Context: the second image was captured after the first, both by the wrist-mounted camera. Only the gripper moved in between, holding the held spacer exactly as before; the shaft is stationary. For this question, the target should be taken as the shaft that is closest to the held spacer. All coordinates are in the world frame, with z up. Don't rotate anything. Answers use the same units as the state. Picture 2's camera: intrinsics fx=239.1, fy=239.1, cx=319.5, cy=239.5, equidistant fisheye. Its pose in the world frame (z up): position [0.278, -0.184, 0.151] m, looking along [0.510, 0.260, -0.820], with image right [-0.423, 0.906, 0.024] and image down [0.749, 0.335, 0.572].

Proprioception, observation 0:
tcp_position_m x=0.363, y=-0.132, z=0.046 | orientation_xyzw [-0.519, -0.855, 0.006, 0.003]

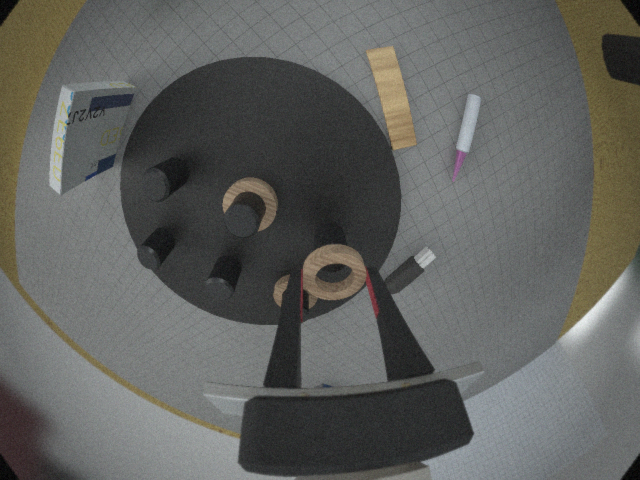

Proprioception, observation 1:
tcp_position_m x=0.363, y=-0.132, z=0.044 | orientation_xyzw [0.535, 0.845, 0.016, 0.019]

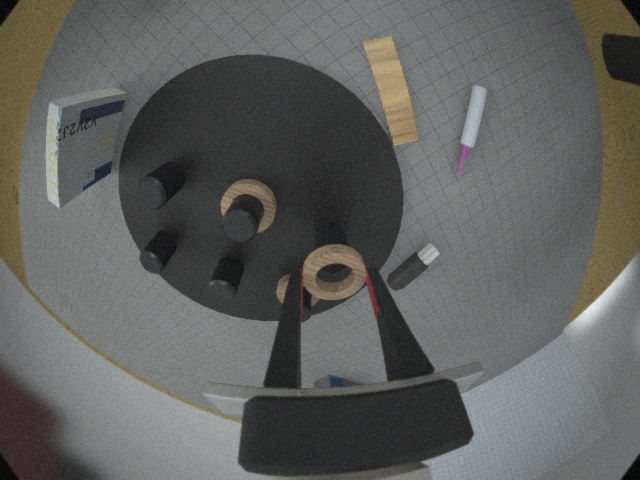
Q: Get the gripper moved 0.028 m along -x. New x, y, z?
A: x=0.335, y=-0.132, z=0.044
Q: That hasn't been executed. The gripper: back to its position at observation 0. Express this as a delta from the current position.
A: x=0.000, y=0.000, z=0.002
